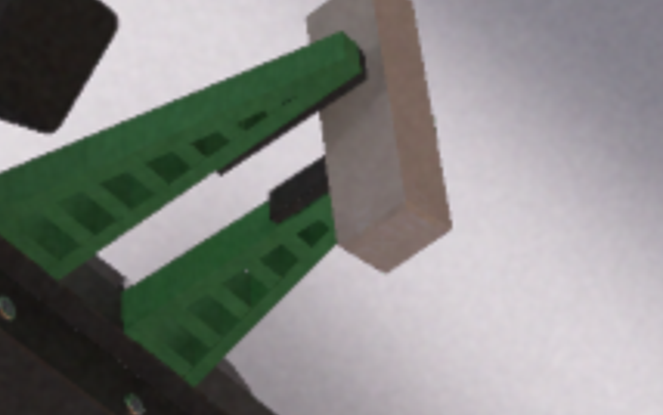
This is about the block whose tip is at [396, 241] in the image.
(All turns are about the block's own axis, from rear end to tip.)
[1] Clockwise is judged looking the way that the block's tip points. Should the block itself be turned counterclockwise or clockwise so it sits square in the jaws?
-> Counterclockwise
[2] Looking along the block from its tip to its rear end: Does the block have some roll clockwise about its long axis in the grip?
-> No
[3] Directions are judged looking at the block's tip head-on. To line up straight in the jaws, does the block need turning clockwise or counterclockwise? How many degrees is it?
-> 5.1° clockwise
